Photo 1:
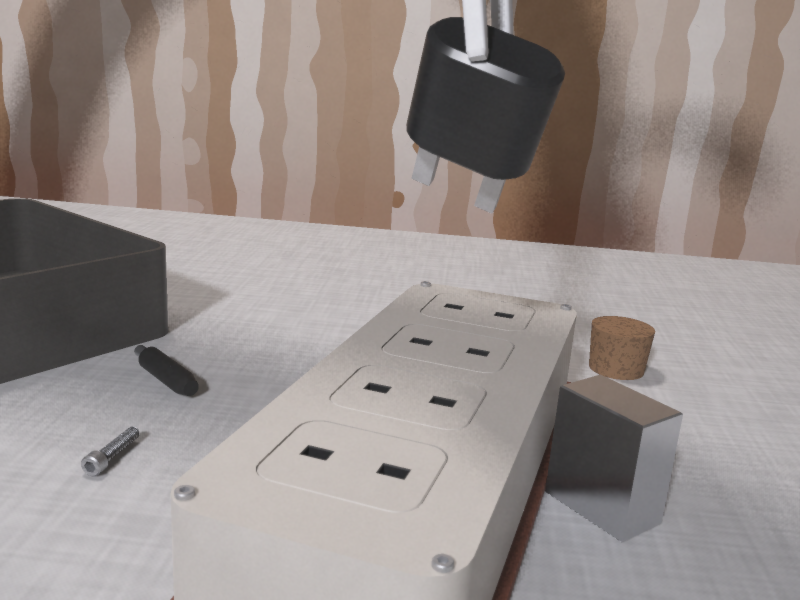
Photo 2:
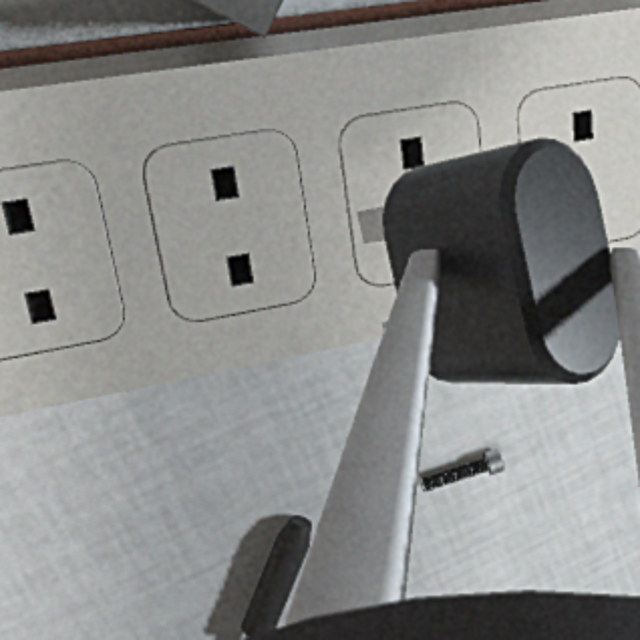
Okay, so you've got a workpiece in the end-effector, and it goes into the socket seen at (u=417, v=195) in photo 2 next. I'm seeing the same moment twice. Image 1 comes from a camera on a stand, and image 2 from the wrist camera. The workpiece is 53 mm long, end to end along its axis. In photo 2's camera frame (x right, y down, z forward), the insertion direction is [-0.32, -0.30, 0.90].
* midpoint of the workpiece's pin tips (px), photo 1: (453, 193)
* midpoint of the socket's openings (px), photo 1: (409, 394)
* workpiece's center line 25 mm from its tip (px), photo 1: (472, 130)
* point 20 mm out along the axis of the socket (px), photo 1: (414, 336)
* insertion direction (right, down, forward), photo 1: [-0.06, 0.95, 0.31]
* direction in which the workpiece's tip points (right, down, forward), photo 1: [-0.18, 0.65, 0.74]
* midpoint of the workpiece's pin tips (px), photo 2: (379, 281)
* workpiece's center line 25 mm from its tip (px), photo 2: (460, 272)
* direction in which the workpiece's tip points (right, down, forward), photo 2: [-0.65, 0.08, 0.75]
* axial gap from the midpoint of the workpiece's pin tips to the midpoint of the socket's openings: 61.4 mm
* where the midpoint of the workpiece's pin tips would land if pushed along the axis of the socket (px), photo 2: (324, 201)
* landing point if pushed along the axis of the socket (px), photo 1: (438, 369)

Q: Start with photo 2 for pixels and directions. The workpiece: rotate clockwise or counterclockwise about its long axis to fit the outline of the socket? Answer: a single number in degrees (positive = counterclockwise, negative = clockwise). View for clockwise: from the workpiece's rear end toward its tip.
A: 1

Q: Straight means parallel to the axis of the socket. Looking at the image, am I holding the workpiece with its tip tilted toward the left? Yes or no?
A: Yes

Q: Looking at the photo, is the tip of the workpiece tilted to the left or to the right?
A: To the left.

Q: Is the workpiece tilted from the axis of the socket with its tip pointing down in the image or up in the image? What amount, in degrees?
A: down, 18°

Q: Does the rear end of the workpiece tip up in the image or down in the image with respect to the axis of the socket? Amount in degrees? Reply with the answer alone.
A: up, 18°

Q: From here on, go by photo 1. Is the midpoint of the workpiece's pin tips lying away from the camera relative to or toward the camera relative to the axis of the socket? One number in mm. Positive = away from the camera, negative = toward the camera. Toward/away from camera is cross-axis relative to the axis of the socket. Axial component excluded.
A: 21.7

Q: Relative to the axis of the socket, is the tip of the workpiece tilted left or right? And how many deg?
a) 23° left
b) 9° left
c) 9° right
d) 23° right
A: b

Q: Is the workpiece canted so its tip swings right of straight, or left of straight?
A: Left
